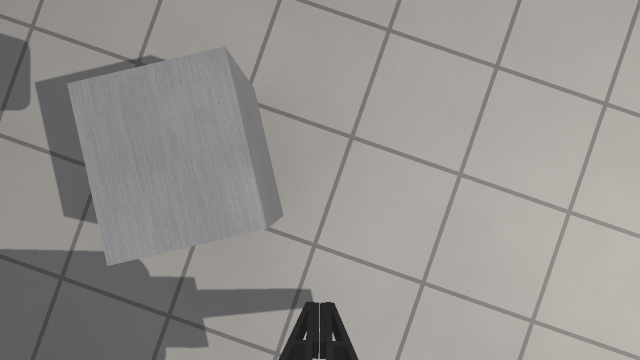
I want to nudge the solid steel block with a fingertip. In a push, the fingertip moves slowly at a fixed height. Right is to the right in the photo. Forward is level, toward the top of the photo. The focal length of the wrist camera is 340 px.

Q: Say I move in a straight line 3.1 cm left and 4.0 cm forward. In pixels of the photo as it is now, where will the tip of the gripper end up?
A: (237, 202)

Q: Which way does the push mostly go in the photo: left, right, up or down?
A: up

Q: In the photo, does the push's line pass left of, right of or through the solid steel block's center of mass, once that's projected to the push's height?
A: Through it

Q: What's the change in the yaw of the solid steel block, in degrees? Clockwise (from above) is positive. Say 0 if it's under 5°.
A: 0

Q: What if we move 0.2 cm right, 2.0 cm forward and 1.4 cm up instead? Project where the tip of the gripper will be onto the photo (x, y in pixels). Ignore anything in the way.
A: (325, 264)
